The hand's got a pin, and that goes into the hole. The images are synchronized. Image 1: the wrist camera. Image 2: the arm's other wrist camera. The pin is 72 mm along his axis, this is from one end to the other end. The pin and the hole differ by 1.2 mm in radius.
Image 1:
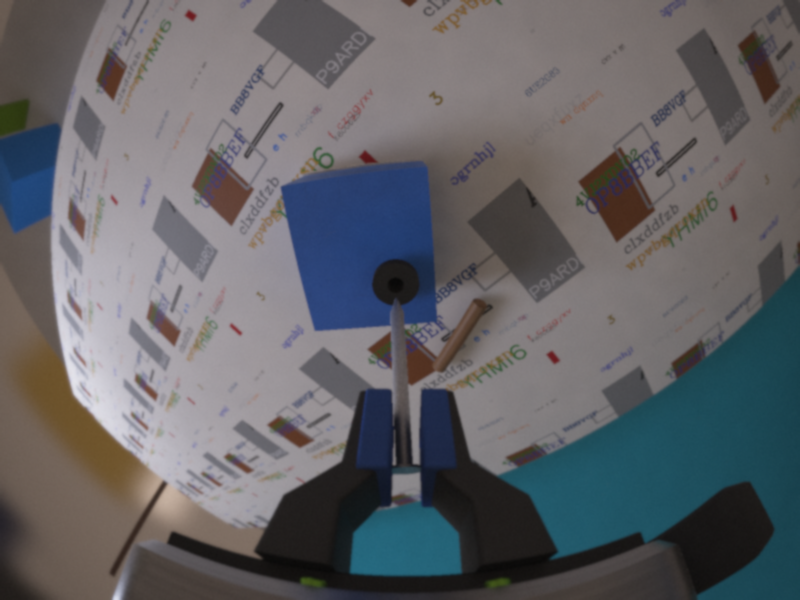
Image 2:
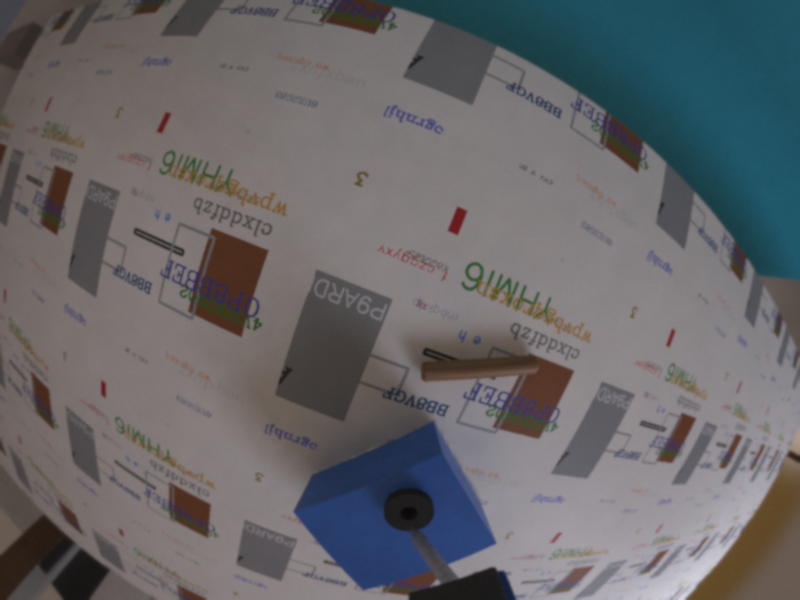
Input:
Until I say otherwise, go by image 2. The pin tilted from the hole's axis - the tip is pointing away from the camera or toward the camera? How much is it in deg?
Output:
Away, 9°
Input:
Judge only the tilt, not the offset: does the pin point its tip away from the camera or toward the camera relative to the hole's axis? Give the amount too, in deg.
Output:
Away, 9°
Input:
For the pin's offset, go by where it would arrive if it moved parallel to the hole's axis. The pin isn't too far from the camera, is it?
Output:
No, it isn't.
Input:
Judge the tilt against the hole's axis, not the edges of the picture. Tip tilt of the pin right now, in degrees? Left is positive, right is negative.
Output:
+17°
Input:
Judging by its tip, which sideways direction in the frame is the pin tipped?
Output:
Left
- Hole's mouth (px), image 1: (395, 285)
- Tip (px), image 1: (396, 298)
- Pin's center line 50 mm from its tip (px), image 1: (401, 407)
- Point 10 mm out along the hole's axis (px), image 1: (395, 295)
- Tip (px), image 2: (411, 527)
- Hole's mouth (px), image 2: (409, 513)
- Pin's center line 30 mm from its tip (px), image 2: (439, 567)
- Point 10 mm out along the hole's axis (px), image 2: (409, 527)
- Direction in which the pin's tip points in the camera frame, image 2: [-0.27, 0.17, 0.95]
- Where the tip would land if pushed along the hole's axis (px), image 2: (410, 512)
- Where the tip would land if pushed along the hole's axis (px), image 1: (396, 287)
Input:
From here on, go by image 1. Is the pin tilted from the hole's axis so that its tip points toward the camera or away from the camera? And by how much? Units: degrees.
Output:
Toward, 19°
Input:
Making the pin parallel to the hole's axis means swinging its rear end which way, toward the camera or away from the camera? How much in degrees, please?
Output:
Toward, 19°
